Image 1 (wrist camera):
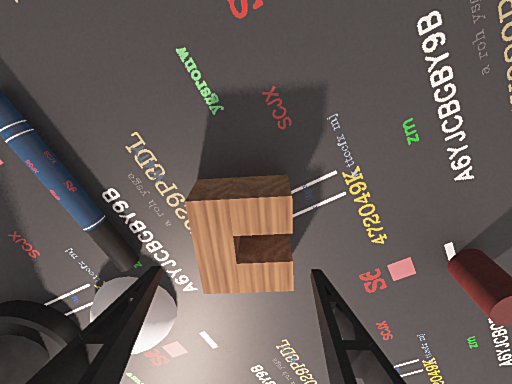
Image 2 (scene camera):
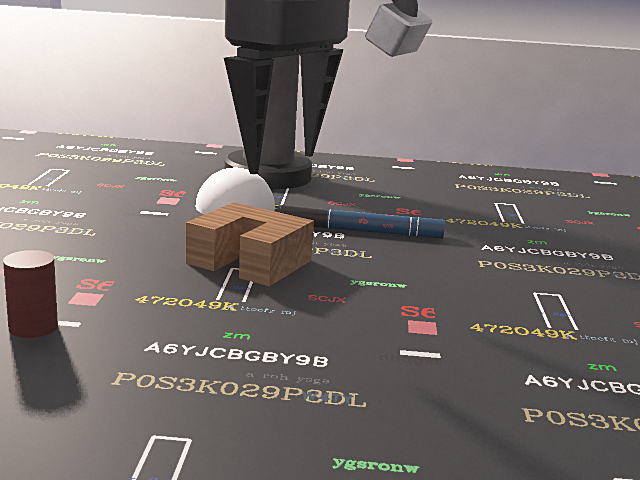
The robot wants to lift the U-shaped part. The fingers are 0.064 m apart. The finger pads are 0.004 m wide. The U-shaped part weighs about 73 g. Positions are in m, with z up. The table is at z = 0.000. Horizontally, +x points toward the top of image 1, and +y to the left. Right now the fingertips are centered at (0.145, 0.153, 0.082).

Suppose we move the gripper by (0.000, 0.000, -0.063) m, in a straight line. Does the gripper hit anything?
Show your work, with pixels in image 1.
Path of the gripper's tip: (236, 271) to (244, 202)
Height above the table: 0.082 m to 0.019 m
After 0.049 m, a finger hits the U-shaped part at (187, 215).
Answer: Yes
